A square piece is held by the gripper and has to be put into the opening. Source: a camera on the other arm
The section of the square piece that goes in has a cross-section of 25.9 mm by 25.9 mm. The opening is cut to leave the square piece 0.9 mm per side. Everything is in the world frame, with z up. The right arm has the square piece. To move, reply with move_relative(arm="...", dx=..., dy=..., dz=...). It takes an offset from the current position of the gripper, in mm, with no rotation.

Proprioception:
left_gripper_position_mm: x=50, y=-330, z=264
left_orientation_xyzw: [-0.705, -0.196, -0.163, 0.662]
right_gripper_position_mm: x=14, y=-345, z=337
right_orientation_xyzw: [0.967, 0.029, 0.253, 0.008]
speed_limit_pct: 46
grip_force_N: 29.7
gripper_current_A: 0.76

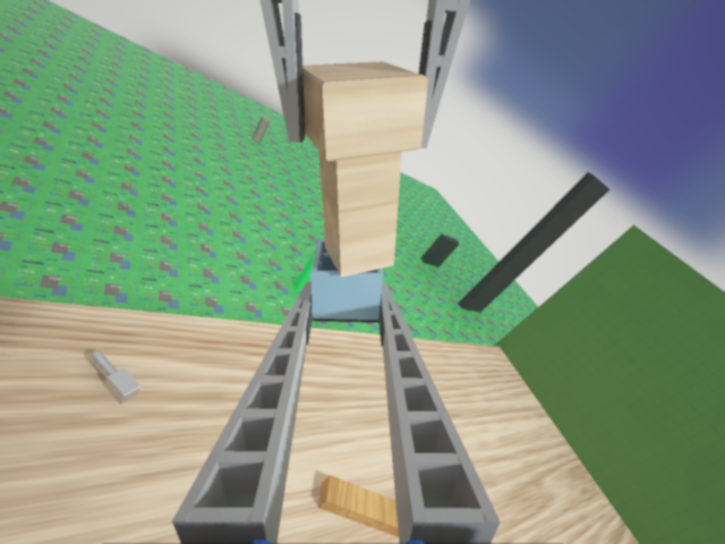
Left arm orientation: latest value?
[-0.705, -0.196, -0.163, 0.662]

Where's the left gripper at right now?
x=50, y=-330, z=264

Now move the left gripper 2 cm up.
move_relative(arm="left", dx=0, dy=0, dz=20)
